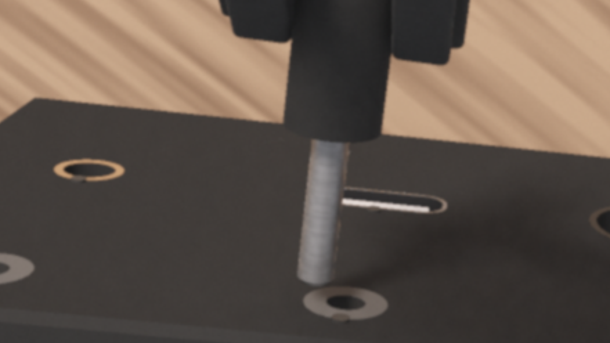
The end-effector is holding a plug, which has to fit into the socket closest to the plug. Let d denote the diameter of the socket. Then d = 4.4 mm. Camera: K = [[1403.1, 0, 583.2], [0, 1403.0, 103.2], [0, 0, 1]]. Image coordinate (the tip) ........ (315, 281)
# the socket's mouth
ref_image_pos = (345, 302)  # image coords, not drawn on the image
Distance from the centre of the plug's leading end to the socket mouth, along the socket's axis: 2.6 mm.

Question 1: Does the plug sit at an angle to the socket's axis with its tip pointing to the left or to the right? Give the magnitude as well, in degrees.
1.6° left
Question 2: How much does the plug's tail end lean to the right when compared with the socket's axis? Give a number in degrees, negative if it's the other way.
1.6
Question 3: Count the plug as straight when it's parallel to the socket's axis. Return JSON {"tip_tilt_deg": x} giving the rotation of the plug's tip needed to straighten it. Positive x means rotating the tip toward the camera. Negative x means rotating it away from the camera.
{"tip_tilt_deg": 2.2}
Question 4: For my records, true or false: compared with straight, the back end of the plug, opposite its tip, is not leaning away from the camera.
True
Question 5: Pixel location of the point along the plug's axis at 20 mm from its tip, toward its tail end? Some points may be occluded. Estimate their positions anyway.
(334, 109)
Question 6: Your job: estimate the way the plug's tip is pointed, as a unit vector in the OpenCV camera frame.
[-0.15, 0.95, 0.26]
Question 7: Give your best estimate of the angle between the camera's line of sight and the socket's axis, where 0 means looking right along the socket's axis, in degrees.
67.6
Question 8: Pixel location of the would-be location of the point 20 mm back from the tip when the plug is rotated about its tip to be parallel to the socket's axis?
(329, 106)
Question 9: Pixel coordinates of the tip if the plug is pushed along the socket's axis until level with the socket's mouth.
(313, 302)
